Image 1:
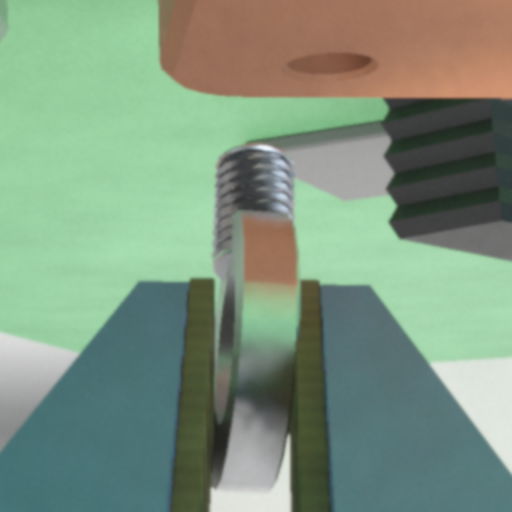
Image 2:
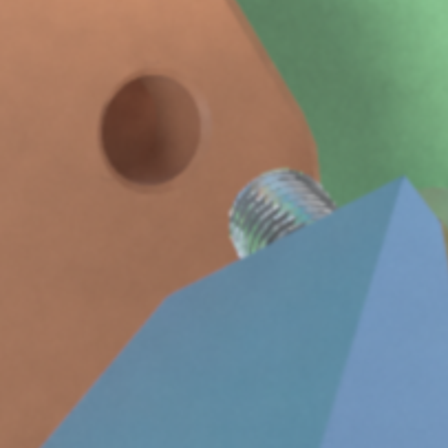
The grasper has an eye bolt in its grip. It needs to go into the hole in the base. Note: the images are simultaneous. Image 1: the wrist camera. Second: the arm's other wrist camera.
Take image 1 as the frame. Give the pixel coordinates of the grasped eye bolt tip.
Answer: (255, 163)

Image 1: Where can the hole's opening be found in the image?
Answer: (329, 67)

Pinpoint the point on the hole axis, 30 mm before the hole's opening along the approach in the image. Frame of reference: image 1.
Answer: (347, 369)

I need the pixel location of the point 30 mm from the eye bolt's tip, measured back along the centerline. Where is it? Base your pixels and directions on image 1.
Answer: (249, 455)

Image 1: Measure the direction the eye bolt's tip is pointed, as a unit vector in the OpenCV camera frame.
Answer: [0.01, -0.78, 0.63]

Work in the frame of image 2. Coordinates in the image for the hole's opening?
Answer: (155, 130)

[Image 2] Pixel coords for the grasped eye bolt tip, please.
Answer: (277, 216)

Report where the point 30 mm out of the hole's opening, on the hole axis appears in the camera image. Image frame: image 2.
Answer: (363, 161)

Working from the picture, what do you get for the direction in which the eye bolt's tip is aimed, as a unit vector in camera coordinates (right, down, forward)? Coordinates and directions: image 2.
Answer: [-0.33, -0.24, 0.91]

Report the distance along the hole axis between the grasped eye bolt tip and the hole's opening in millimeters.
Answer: 10 mm

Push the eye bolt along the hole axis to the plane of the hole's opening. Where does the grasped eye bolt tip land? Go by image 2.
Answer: (215, 203)

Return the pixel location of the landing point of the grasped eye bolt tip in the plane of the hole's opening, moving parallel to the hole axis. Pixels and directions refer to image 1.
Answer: (251, 70)

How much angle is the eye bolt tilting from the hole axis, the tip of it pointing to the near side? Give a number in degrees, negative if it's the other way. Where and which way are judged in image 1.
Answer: -21

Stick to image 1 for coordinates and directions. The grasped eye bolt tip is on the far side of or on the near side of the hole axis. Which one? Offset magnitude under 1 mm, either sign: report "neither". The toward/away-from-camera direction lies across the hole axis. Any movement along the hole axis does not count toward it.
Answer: neither

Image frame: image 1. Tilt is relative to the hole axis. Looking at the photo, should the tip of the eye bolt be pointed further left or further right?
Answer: It should be pointed further left.

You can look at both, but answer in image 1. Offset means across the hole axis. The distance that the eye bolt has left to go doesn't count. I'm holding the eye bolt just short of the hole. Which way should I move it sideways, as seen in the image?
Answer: Right.

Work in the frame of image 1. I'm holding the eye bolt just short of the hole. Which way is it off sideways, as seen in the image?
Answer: Left.

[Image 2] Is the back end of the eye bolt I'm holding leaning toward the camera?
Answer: Yes.

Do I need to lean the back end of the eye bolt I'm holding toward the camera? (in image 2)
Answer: No.

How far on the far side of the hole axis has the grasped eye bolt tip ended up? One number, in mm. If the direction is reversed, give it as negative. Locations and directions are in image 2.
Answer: 6

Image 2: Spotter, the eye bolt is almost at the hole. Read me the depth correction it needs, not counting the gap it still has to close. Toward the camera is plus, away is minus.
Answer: +6 mm
